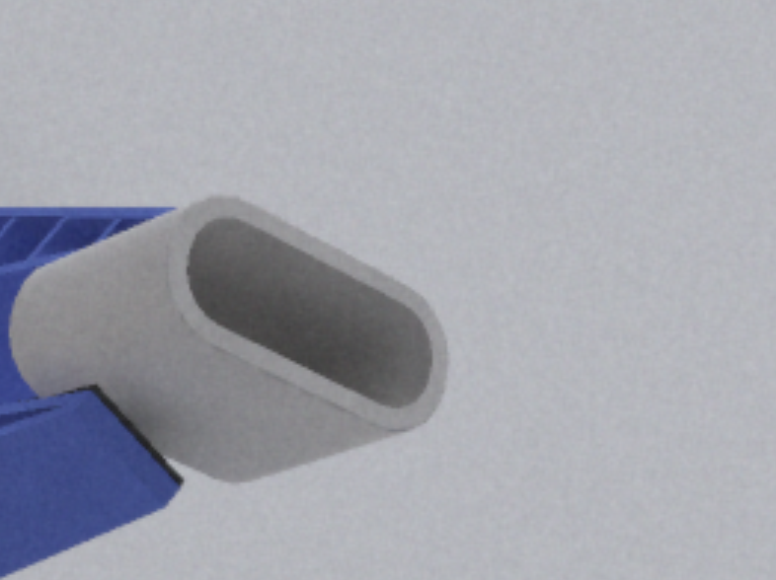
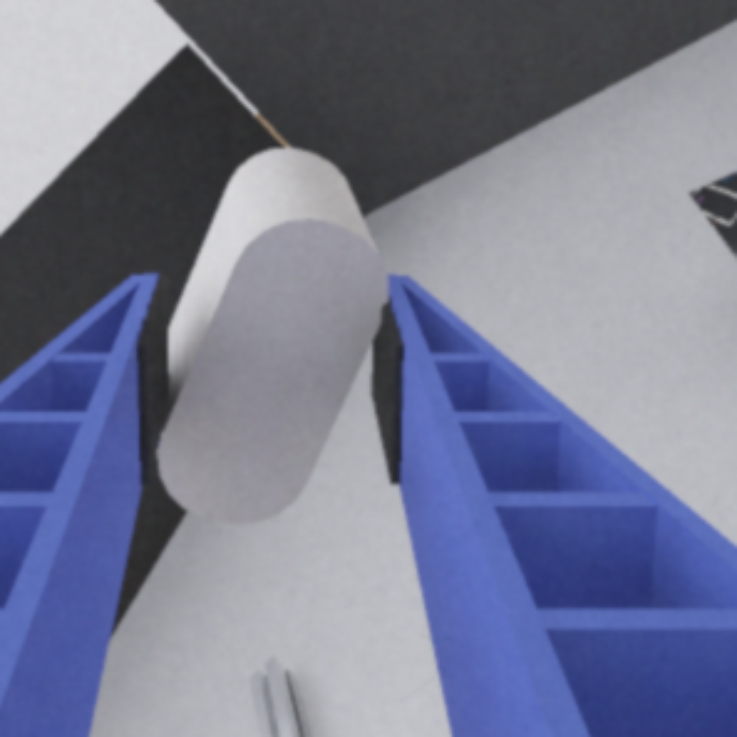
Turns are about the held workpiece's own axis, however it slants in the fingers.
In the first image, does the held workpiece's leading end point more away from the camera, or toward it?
toward

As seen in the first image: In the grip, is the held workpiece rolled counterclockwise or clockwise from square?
counterclockwise

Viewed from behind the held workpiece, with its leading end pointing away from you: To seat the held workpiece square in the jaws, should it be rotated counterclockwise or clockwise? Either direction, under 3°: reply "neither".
counterclockwise
